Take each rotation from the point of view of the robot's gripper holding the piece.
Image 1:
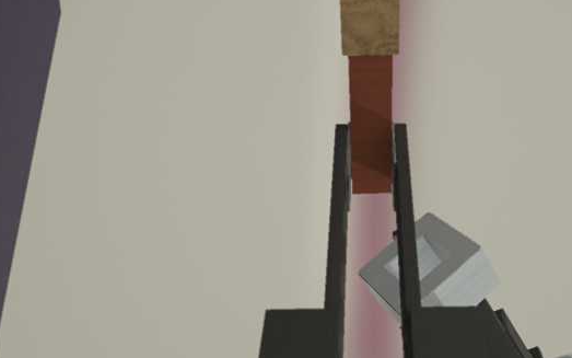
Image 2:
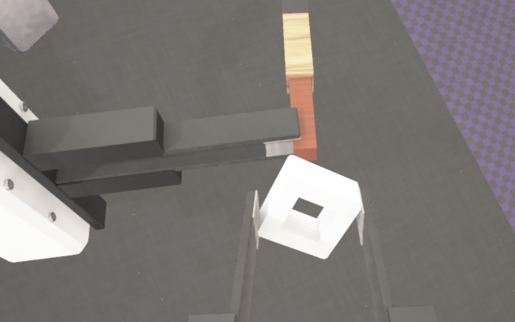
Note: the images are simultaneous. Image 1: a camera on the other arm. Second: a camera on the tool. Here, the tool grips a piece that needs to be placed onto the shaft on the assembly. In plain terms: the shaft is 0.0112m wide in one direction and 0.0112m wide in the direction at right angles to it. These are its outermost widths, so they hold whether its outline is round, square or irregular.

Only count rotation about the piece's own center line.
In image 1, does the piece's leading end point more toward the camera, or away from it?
Toward
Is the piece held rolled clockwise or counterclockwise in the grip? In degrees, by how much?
28.0 degrees clockwise
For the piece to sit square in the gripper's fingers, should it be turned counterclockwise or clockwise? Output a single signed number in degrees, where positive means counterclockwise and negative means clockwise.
28.0
